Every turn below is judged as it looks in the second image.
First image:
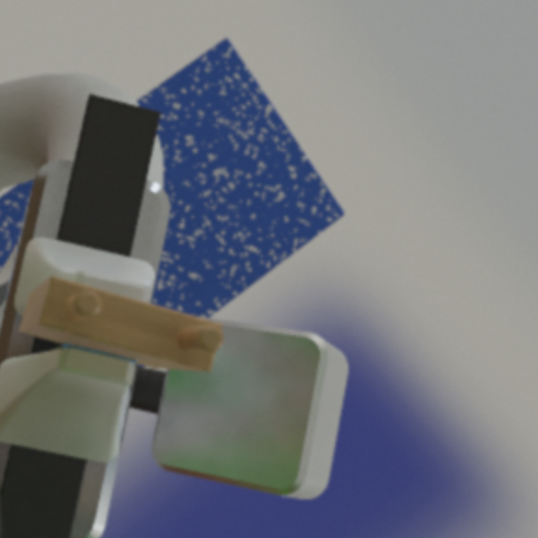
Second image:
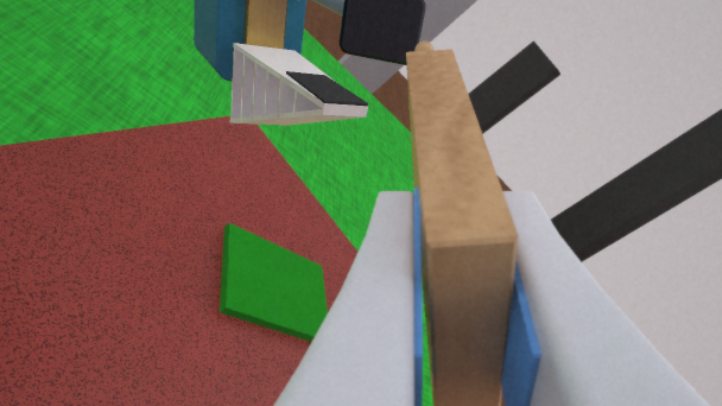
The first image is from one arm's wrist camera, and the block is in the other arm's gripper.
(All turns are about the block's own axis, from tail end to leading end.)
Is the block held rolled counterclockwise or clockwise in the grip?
Counterclockwise
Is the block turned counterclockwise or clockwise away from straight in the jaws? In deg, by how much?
3° counterclockwise
